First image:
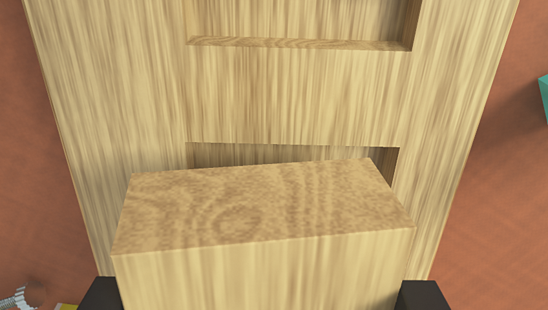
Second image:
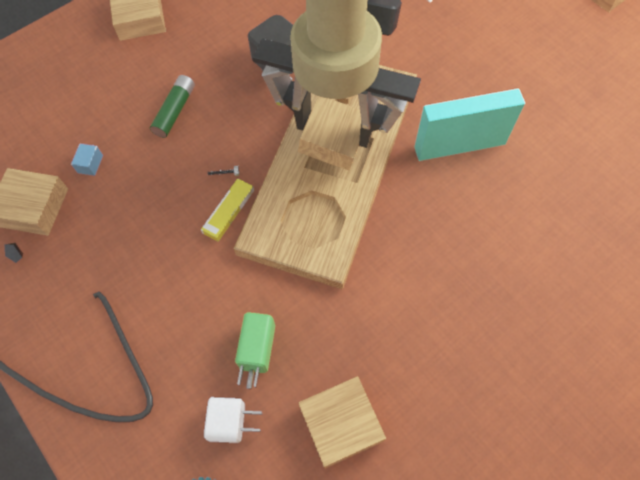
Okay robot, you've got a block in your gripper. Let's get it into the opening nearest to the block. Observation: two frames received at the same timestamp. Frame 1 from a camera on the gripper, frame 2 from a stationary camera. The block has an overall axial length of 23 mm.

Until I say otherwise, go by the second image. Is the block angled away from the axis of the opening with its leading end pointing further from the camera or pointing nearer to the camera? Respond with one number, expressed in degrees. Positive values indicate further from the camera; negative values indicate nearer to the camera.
+3
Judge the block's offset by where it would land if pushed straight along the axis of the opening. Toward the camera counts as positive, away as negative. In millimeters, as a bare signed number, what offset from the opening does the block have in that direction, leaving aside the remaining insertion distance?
-5.8
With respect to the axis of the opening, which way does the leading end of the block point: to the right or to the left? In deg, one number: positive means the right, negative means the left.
-8
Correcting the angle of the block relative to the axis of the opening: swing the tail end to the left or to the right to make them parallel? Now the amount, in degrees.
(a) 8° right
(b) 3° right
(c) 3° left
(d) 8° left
d
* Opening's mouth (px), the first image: [287, 226]
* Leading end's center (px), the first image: [255, 250]
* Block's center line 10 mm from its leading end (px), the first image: [261, 283]
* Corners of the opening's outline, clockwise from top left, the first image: [184, 141], [400, 147], [367, 292], [199, 289]
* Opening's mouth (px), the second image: [339, 152]
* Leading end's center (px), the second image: [332, 139]
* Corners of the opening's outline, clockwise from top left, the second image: [322, 123], [374, 138], [357, 183], [303, 167]
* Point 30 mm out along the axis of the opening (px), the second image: [339, 133]
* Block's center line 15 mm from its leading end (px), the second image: [334, 130]
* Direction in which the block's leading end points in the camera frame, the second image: [-0.12, 0.37, 0.92]
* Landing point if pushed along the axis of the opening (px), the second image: [332, 147]
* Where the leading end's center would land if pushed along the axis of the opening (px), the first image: [257, 216]
